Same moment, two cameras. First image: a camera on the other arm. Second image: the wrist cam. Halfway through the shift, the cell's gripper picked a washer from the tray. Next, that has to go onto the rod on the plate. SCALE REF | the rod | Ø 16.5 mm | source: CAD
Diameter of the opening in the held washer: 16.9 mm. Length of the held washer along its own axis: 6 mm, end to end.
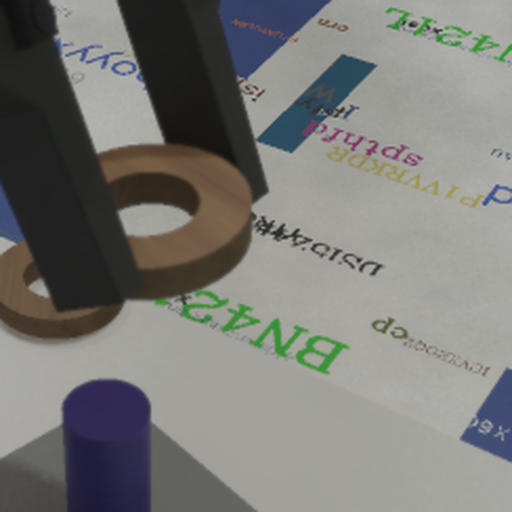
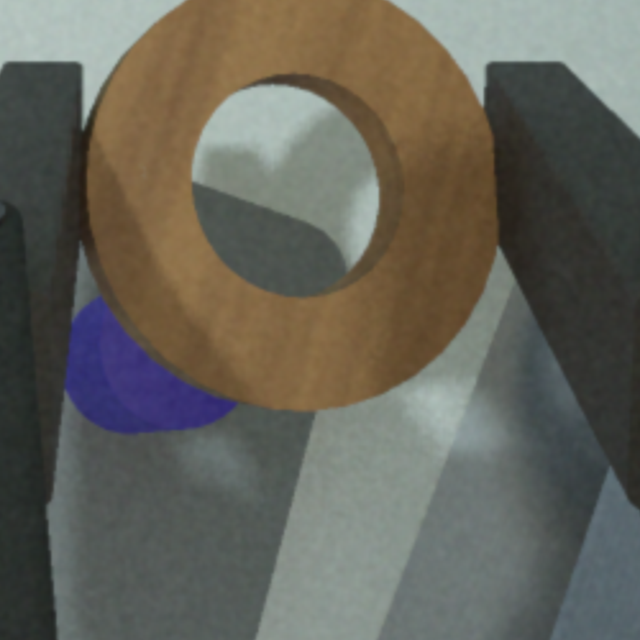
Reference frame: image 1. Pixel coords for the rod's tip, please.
(106, 409)

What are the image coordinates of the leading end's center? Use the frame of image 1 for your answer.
(148, 235)

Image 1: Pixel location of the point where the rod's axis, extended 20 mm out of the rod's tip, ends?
(104, 326)

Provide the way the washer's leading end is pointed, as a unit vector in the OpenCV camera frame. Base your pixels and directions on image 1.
[0.05, 0.70, 0.71]

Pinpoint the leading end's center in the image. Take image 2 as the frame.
(277, 190)

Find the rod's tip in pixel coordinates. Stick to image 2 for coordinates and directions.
(180, 343)

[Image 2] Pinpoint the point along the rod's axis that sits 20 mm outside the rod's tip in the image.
(219, 329)

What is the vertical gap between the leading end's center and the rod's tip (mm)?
43.4

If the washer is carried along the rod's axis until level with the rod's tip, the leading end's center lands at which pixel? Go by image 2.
(181, 250)

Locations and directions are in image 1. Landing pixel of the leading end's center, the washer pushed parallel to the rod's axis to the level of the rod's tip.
(148, 428)

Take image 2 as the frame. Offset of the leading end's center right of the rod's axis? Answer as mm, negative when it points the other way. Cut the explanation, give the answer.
0.2

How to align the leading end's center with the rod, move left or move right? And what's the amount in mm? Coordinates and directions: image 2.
0.2 mm left

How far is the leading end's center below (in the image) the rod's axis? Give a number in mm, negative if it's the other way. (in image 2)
-9.2

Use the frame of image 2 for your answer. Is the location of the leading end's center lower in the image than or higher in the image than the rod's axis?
Higher

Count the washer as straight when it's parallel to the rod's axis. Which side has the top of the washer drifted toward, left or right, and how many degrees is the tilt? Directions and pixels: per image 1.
Left, 3°

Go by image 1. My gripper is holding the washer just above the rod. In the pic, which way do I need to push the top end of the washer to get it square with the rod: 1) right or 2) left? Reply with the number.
1

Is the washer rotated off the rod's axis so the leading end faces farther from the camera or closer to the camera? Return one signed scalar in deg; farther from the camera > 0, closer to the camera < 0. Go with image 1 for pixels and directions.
0

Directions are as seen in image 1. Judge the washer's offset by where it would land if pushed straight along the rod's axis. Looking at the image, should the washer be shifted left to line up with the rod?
Yes
